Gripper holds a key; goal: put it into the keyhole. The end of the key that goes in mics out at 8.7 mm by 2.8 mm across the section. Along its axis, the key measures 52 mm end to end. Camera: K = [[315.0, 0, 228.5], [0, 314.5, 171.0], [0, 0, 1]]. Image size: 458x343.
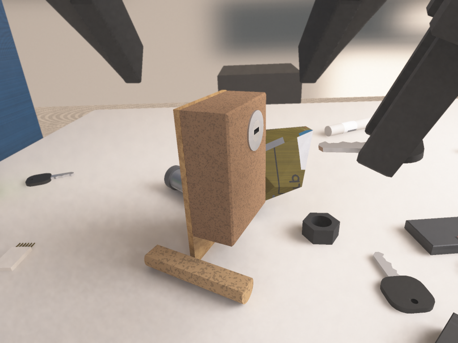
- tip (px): (318, 146)
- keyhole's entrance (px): (256, 130)
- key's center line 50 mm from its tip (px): (417, 147)
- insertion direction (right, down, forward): [-0.90, -0.15, 0.41]
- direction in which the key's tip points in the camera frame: [-0.90, -0.05, 0.43]
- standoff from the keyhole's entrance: 44 mm
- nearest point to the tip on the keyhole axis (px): (323, 137)
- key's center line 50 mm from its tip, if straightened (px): (416, 157)
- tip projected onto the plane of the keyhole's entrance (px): (248, 138)
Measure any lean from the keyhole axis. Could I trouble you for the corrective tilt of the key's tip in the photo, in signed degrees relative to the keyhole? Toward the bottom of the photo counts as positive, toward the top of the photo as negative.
-5.6°
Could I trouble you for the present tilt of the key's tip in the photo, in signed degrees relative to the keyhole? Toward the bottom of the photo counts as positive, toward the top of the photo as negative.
+5.6°
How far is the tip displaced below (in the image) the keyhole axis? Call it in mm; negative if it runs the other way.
6
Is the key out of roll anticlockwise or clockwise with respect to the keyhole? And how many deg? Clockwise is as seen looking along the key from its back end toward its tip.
Can't tell exactly from this view: somewhere between 8.0° clockwise and 24.0° anticlockwise. A closer look or another angle would help.
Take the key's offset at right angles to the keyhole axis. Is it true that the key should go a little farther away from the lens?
Yes
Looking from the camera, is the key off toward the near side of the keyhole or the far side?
Near side
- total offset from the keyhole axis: 14 mm
